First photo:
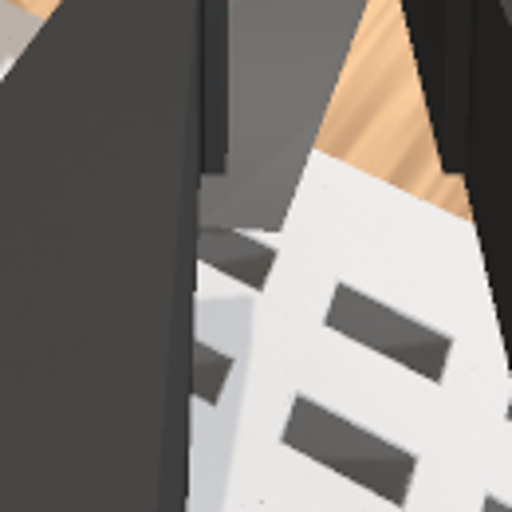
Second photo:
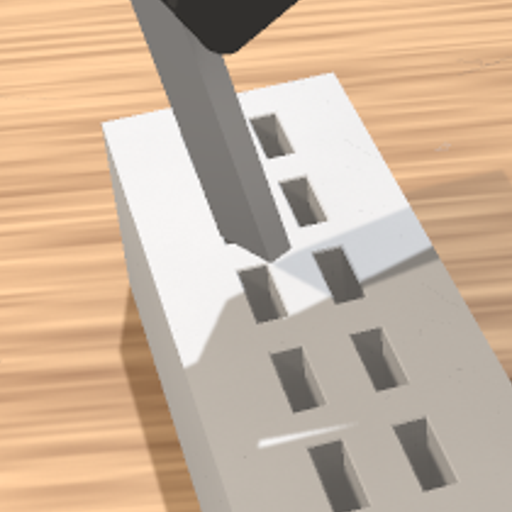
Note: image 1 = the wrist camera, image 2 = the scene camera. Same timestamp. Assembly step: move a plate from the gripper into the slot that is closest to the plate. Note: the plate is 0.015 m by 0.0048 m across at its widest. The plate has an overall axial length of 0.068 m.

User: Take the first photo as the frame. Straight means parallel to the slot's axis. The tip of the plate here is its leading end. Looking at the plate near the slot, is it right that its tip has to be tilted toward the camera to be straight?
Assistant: No
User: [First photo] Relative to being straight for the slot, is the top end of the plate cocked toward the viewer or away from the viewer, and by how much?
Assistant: Away from the viewer, 9°
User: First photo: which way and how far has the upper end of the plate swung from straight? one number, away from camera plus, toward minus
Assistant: +9°
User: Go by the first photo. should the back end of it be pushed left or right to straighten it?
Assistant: left
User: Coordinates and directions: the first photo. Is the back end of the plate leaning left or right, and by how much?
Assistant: Right, 6°
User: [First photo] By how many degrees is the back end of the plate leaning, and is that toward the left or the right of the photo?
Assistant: 6°, toward the right.
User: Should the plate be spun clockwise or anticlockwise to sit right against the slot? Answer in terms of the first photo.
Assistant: clockwise
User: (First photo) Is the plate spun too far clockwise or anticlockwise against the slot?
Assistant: anticlockwise
